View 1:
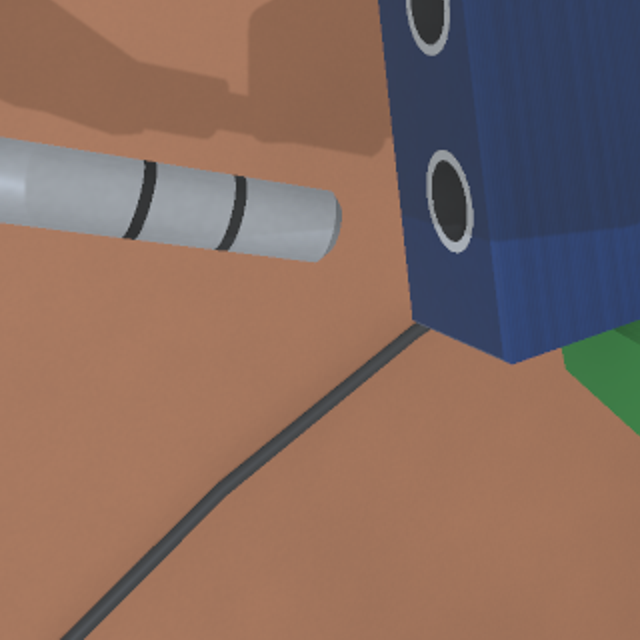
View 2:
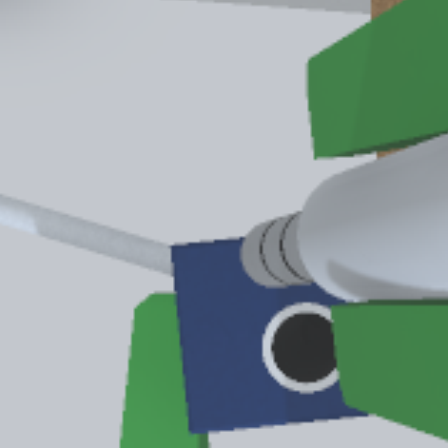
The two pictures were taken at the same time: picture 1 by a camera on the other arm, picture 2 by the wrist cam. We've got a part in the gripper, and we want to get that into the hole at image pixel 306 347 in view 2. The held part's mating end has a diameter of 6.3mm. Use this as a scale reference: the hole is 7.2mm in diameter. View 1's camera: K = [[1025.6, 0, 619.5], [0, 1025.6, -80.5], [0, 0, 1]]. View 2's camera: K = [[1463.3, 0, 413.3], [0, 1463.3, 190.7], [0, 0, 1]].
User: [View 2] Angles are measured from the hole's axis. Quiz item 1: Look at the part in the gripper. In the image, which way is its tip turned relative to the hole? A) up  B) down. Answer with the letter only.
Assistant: B

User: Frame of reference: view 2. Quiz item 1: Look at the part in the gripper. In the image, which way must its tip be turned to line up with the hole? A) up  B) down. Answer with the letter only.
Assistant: A

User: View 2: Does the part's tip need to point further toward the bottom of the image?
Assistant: No

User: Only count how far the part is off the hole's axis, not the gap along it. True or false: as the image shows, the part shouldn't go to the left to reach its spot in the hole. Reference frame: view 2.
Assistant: True

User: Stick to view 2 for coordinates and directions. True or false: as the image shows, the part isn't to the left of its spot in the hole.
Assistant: False

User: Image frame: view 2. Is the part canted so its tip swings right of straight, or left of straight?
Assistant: Left

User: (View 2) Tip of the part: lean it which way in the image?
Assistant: Right

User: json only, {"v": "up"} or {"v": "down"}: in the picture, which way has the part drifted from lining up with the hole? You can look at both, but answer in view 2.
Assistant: {"v": "up"}

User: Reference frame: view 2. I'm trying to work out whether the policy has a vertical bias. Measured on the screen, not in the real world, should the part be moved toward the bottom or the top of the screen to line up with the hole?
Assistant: Bottom

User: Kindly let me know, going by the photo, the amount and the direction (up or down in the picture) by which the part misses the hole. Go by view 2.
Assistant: Up, 9.4 mm
